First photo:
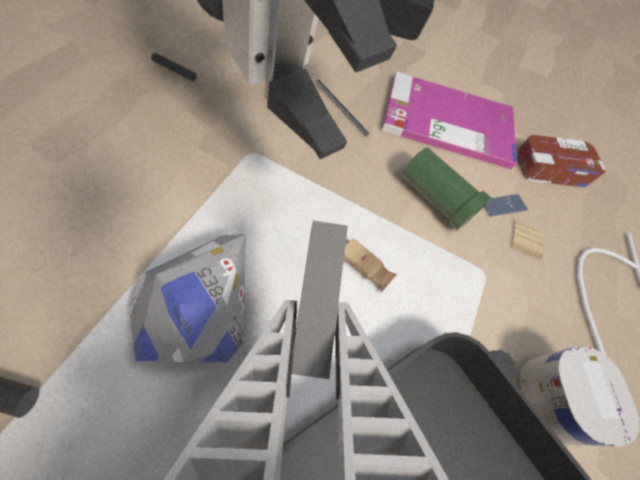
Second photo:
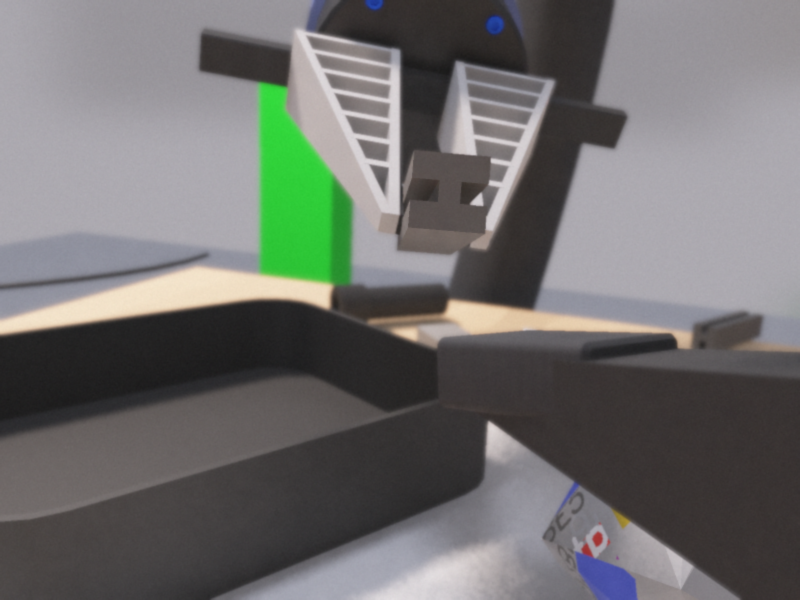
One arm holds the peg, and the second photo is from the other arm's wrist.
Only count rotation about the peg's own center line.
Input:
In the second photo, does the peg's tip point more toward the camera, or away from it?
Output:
Toward

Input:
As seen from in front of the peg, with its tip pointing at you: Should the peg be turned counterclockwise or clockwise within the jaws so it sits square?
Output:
Clockwise
